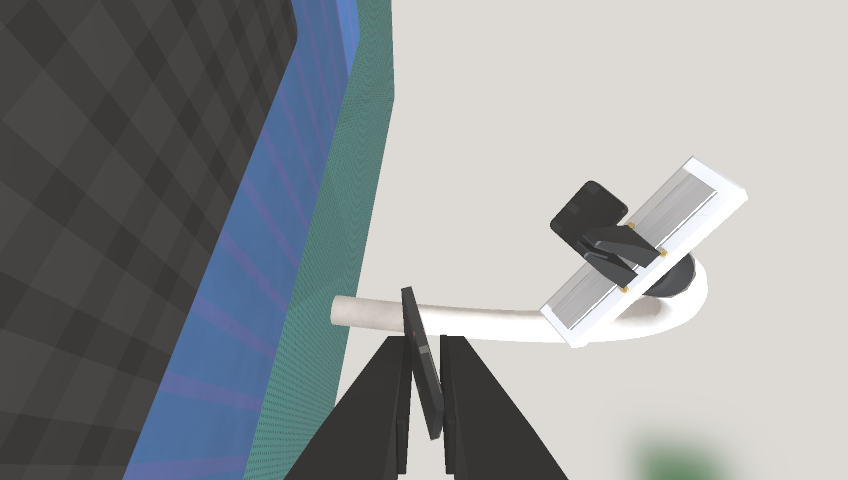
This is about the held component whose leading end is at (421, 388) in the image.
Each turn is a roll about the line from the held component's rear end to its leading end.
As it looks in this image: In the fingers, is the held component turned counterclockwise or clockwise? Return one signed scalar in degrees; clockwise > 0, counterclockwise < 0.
-16

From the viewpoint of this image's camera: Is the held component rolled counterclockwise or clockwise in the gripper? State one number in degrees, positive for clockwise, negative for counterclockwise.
-16

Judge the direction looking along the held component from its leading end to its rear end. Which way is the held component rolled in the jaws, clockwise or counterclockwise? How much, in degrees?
16° clockwise

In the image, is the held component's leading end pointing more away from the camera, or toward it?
away

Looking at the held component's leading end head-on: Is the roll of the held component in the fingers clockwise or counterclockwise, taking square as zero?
clockwise
